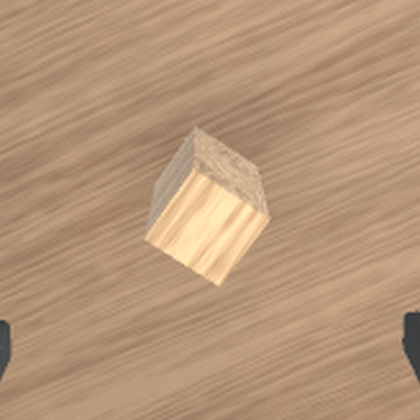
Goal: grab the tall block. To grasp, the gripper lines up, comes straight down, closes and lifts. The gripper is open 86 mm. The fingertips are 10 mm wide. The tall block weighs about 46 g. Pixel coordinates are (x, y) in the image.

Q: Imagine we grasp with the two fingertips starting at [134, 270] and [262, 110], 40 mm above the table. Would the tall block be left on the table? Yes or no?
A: No
